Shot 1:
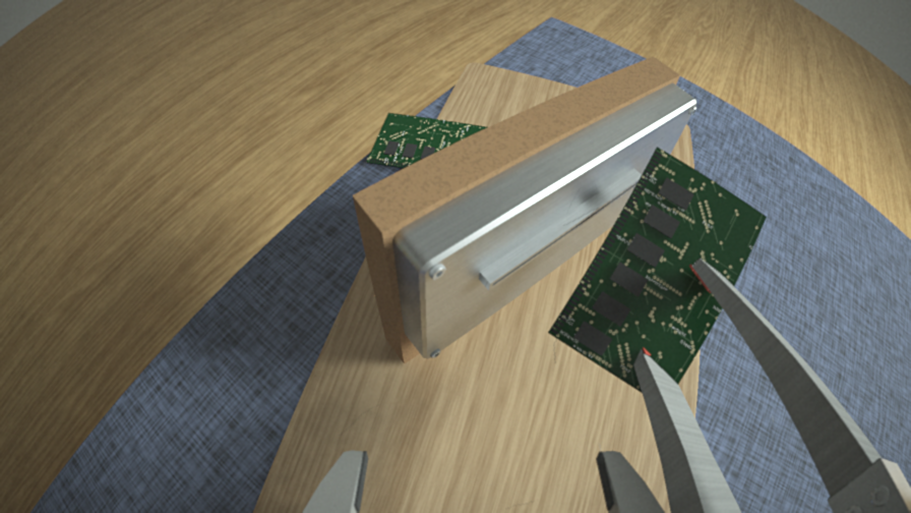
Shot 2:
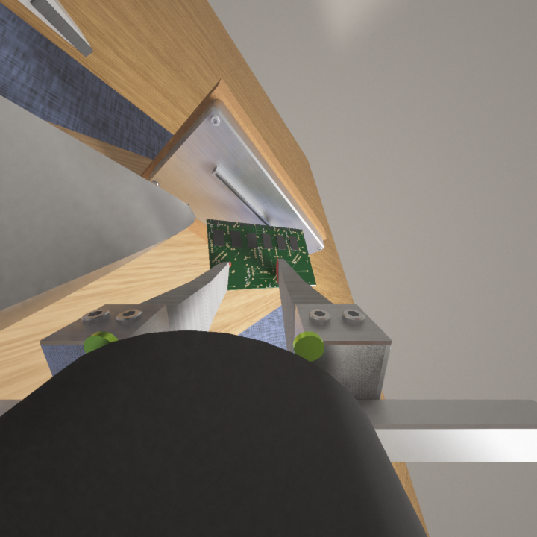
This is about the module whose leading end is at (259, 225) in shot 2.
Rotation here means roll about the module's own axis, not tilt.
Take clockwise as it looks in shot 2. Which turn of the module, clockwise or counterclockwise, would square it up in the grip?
counterclockwise

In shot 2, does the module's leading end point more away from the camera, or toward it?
away
